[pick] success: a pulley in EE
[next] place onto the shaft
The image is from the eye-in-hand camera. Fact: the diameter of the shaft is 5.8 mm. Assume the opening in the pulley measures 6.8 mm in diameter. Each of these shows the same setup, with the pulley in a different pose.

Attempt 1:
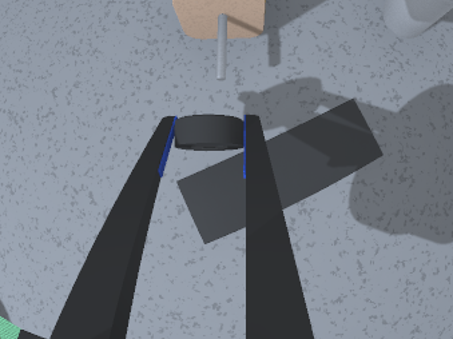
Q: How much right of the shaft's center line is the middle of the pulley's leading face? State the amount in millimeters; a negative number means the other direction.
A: -5.5

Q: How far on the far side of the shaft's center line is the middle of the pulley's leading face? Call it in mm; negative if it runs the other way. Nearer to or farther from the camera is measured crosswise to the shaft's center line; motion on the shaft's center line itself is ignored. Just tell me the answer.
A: -8.0

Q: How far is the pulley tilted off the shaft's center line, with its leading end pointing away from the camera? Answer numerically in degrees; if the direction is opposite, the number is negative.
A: -1

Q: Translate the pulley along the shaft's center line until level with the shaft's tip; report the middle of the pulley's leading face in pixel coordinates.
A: (210, 73)

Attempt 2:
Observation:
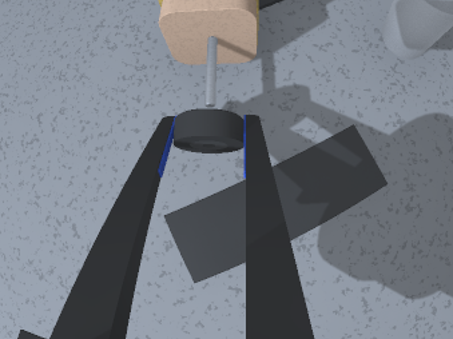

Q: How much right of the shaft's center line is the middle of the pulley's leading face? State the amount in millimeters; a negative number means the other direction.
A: 0.0

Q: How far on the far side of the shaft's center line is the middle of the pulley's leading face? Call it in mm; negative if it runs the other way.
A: 0.0

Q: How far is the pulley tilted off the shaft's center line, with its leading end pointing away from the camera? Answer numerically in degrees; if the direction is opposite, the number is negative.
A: 0

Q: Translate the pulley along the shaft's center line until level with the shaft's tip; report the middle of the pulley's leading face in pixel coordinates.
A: (209, 106)

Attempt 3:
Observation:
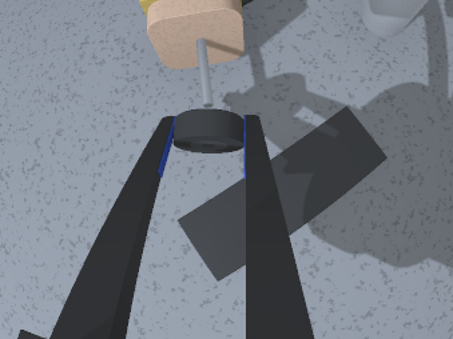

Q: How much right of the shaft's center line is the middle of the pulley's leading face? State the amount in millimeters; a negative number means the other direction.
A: -0.4

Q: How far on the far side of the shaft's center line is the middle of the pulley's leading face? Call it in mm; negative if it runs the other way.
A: -3.4

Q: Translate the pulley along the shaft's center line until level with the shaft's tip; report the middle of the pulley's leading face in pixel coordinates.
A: (207, 103)

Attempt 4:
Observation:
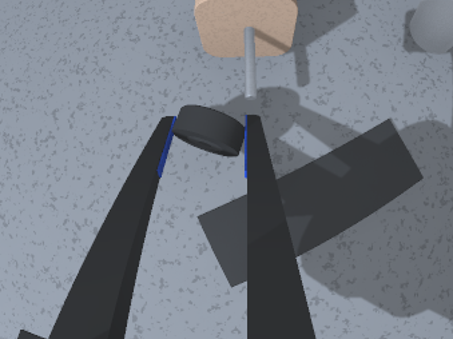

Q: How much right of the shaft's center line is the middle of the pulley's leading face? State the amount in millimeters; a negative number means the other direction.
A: -18.5

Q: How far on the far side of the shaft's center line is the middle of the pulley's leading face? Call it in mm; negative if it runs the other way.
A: +9.5

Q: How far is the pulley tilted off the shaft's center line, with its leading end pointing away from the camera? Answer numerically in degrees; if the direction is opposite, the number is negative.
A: -1

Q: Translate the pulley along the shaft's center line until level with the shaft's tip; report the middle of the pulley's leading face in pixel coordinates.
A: (213, 105)

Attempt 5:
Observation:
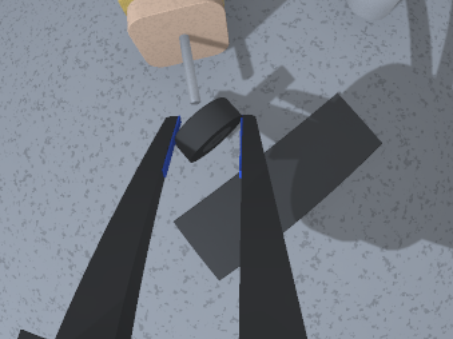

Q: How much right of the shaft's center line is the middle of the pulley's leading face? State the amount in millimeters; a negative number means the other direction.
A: +0.5

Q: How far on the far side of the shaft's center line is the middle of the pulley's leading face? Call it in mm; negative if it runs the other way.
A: +1.9

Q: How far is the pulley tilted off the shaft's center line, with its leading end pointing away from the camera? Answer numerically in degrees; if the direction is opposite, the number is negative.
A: -2

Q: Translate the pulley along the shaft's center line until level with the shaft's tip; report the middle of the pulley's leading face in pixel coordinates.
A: (196, 104)

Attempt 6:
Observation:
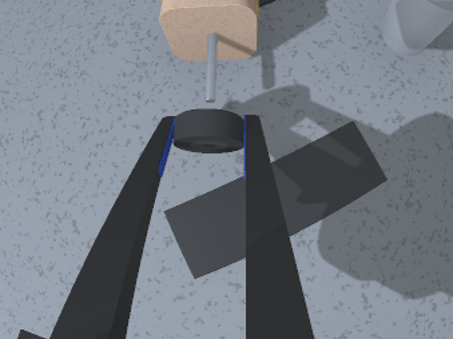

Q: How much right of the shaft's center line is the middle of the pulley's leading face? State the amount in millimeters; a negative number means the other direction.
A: 0.0

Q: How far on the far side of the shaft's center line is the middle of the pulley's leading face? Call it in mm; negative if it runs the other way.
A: 0.0

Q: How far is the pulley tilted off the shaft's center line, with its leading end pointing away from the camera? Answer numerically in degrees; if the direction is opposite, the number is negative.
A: 0

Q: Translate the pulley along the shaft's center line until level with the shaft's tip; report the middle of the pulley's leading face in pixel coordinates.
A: (210, 101)

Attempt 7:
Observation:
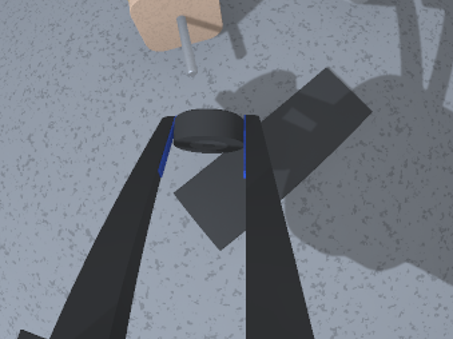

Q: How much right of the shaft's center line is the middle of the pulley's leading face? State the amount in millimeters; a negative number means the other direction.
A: +2.7

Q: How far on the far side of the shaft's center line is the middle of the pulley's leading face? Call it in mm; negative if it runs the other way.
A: -1.5

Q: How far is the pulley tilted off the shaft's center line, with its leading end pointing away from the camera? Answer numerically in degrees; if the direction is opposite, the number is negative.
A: -2

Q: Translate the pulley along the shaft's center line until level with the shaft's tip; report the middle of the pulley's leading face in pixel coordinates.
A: (197, 71)

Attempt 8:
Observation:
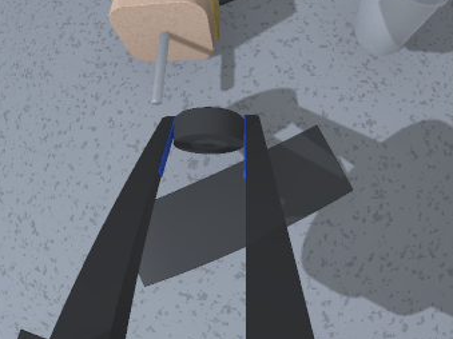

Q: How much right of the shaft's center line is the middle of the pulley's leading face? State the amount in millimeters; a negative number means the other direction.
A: +27.2

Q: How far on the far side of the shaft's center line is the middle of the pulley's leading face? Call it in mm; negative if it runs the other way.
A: +4.0

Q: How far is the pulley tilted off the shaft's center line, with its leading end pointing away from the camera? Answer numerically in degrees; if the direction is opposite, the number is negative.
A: +2

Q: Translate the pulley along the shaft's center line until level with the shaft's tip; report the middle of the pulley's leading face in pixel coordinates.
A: (209, 110)
